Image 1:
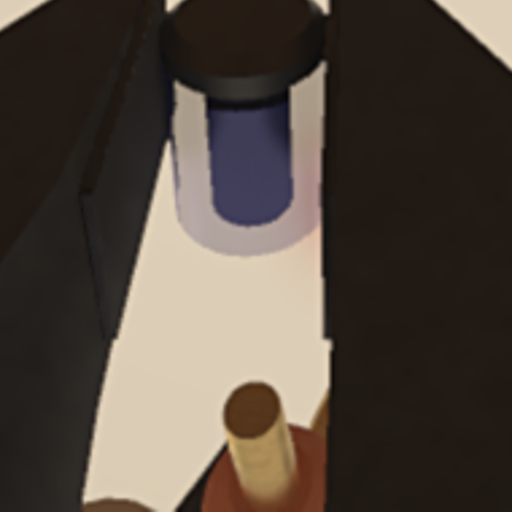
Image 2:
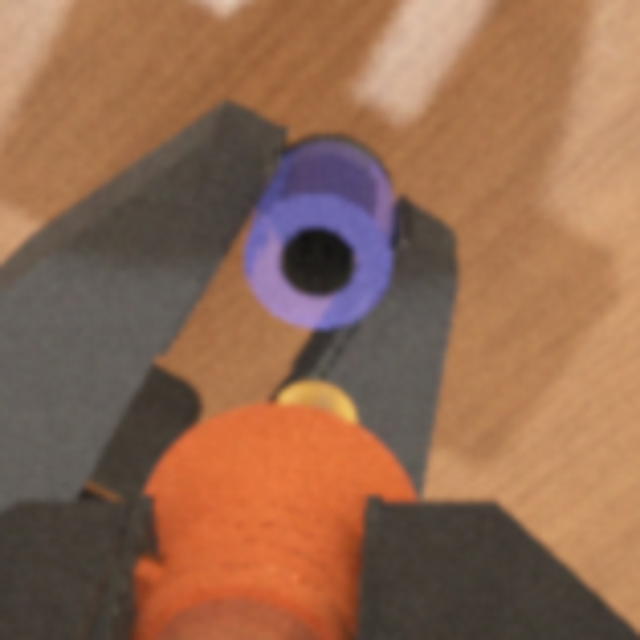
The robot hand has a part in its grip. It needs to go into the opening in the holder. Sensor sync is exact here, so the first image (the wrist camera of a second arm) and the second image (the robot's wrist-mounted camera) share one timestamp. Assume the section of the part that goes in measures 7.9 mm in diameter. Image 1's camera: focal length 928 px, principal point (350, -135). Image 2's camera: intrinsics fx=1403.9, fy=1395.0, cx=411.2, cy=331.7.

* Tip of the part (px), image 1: (251, 409)
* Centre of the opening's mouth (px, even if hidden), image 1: (252, 195)
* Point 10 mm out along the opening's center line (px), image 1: (256, 262)
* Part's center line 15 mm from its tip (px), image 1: (268, 471)
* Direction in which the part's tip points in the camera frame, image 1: [-0.10, -0.86, -0.50]
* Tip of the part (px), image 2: (313, 420)
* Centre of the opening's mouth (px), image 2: (317, 262)
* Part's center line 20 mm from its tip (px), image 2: (287, 515)
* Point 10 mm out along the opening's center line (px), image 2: (311, 298)
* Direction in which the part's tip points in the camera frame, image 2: [0.04, -0.31, 0.95]
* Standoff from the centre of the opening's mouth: 36.8 mm
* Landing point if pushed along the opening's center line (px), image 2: (334, 263)
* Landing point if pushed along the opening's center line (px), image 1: (238, 189)
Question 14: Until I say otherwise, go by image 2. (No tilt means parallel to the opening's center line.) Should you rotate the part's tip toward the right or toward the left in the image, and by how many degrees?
Toward the left, 3°
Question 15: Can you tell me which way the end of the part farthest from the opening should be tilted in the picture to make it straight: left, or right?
Right
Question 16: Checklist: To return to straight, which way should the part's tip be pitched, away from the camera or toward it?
The tip should be pitched 8° toward the camera.
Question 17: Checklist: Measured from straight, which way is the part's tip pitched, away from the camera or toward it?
The tip is pitched 8° away from the camera.
